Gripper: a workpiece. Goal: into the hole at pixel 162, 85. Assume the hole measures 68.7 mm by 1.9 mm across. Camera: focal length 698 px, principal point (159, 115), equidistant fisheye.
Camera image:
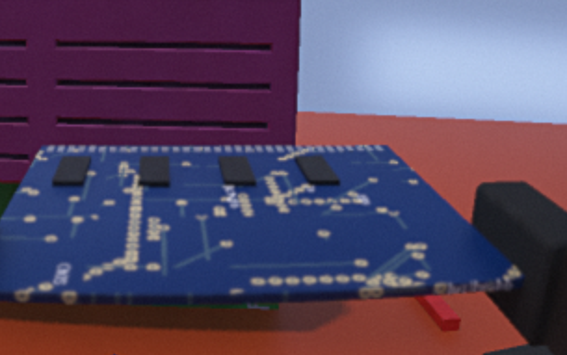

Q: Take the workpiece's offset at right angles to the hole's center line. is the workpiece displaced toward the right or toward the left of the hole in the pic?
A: toward the right

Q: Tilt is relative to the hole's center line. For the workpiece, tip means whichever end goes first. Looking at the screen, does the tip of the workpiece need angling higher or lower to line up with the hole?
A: Lower

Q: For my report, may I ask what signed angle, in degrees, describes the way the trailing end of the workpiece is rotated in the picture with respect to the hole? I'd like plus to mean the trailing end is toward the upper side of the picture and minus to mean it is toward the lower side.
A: -3.3°

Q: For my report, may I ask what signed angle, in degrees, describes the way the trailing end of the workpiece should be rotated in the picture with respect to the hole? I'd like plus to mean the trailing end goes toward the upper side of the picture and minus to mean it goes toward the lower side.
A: +3.3°

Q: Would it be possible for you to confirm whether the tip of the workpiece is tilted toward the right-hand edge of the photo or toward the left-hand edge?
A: It is tilted toward the left-hand edge.

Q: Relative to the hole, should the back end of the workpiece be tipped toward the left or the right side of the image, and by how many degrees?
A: Toward the left side, 3.6 degrees

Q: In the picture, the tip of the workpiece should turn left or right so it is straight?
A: right
